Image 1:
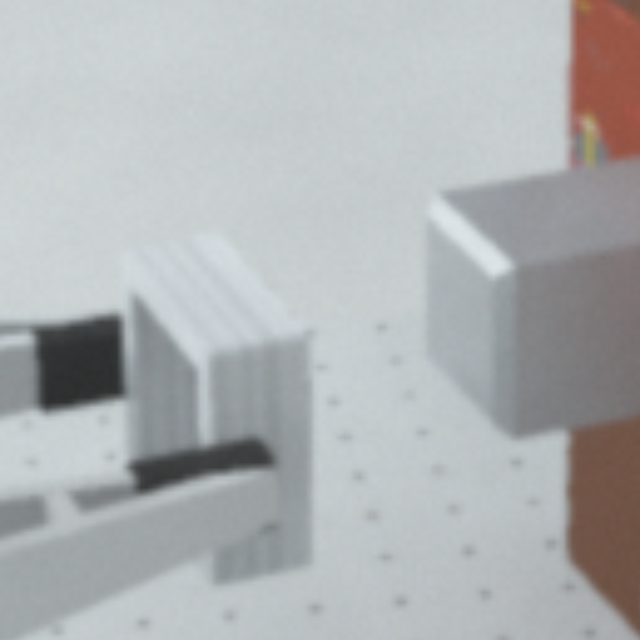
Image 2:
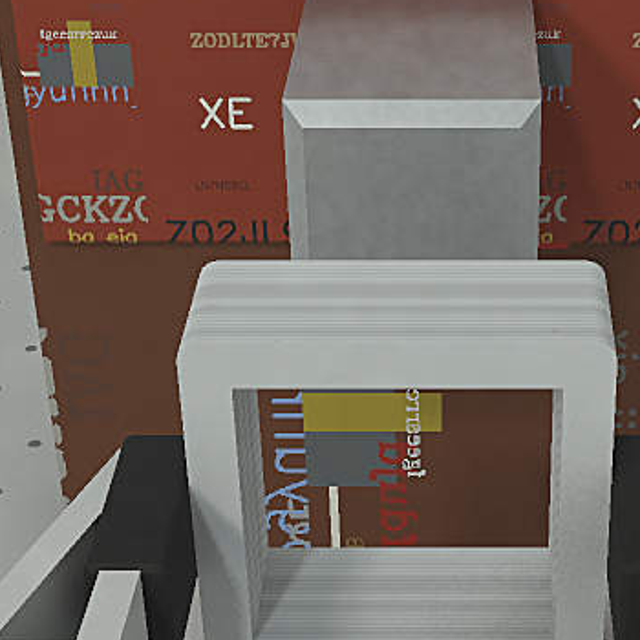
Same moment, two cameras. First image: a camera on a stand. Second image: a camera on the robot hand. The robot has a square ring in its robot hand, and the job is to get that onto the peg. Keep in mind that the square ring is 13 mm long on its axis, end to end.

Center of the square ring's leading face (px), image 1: (265, 396)
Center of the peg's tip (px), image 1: (459, 317)
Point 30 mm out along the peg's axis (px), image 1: (244, 359)
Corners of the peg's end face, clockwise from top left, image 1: (427, 215), (493, 277), (492, 423), (427, 355)
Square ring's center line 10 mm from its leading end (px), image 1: (191, 410)
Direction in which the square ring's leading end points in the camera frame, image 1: [0.94, -0.15, 0.31]
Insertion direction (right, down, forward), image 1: [0.94, -0.15, 0.31]
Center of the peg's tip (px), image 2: (413, 225)
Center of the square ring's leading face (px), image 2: (406, 429)
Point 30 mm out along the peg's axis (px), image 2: (403, 388)
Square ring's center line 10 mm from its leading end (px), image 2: (402, 497)
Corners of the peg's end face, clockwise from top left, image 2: (302, 128), (520, 128), (517, 317), (312, 317)
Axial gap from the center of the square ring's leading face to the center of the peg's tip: 27.3 mm
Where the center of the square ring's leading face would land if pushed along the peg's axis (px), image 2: (414, 279)
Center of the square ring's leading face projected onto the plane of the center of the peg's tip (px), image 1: (459, 358)

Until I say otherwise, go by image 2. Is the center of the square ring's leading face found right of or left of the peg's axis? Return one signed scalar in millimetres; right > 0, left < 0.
+0.4

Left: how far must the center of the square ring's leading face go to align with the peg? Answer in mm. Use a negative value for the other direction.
+0.4

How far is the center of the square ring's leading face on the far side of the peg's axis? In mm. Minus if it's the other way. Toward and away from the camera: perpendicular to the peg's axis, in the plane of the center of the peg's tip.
+5.8

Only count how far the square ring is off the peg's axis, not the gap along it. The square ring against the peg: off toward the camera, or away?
away

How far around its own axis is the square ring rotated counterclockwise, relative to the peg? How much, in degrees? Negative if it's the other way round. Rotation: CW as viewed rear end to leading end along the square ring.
0

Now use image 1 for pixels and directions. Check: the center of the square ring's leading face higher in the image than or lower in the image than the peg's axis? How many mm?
Lower, 5.1 mm
